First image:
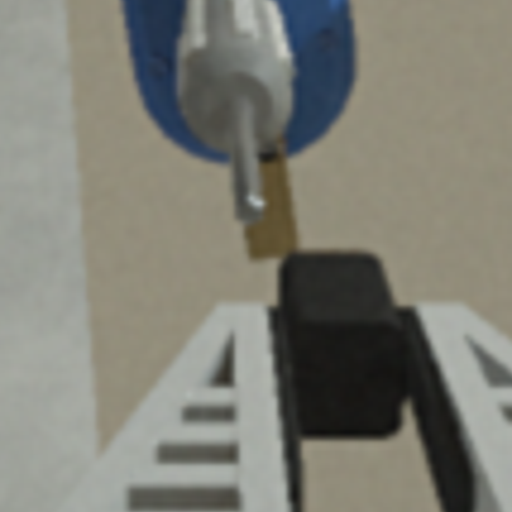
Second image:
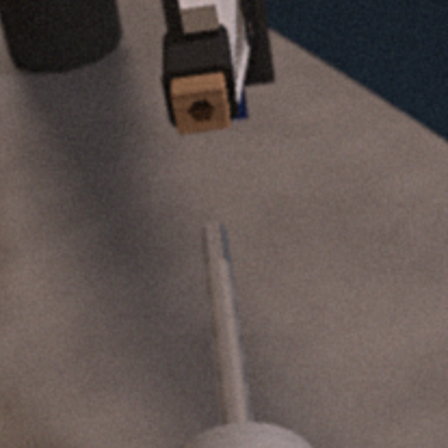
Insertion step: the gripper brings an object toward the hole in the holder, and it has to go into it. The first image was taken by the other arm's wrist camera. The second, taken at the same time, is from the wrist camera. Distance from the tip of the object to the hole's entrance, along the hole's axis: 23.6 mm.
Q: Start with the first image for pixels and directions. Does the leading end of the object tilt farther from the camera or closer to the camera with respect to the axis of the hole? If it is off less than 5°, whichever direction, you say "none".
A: none
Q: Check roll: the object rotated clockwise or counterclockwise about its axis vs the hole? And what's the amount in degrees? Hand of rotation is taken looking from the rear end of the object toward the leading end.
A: Counterclockwise, 1°
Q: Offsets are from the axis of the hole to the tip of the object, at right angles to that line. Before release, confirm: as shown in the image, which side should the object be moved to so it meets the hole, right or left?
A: Right
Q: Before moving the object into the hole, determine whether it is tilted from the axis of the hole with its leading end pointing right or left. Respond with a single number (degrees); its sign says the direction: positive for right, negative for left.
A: 0
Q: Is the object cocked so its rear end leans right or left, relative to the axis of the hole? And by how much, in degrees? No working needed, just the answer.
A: 0°
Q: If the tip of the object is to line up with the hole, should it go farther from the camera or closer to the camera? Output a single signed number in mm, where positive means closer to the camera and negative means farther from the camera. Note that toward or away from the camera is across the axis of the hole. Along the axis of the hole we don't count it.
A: -1.3
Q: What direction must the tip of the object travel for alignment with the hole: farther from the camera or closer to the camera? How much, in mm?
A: Farther, 1.3 mm
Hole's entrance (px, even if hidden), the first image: [326, 284]
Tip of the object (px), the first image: [248, 212]
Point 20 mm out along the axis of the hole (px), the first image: [313, 223]
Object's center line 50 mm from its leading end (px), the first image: [237, 99]
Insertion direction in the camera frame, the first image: [0.00, 0.20, -0.98]
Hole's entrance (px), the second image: [201, 111]
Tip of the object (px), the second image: [213, 231]
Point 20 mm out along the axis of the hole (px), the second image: [203, 173]
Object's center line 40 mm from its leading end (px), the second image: [236, 423]
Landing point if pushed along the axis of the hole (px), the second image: [209, 152]
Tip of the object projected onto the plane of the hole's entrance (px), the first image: [254, 282]
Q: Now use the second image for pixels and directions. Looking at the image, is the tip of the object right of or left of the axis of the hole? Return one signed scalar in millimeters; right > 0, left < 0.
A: +1.0
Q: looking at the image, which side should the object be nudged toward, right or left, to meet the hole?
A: left
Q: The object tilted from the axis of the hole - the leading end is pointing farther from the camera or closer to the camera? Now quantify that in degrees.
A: 0°
